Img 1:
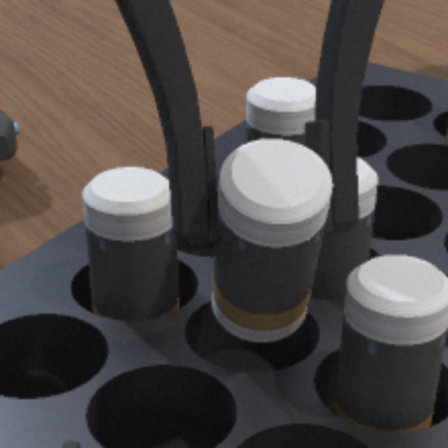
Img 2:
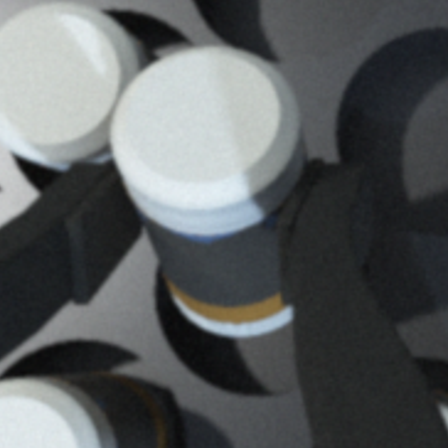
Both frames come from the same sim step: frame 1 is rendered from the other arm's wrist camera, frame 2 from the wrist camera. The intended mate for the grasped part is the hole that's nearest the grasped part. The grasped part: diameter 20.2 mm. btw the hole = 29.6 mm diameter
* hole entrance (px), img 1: (252, 330)
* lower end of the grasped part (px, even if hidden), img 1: (258, 307)
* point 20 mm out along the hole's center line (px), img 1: (254, 252)
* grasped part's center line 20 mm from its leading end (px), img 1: (266, 248)
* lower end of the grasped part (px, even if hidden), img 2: (248, 269)
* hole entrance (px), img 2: (262, 287)
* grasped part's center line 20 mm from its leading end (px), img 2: (228, 203)
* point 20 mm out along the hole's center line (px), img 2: (234, 281)
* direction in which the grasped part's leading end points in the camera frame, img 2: [-0.06, 0.50, 0.87]
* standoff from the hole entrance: 7 mm
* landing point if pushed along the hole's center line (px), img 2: (257, 271)
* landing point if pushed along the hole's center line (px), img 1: (257, 335)
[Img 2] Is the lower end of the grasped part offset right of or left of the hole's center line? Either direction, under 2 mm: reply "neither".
neither
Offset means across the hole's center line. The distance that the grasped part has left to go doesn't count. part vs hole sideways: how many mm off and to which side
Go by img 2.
1 mm, left
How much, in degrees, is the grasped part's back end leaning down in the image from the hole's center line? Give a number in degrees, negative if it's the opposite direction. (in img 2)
-20
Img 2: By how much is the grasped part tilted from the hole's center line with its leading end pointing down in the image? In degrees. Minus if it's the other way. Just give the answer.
20
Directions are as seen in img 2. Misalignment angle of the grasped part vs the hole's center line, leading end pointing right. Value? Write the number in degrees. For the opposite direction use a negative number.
-2
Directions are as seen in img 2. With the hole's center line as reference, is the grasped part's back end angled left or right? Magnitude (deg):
2° right
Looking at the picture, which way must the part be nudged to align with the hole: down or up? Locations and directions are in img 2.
Down
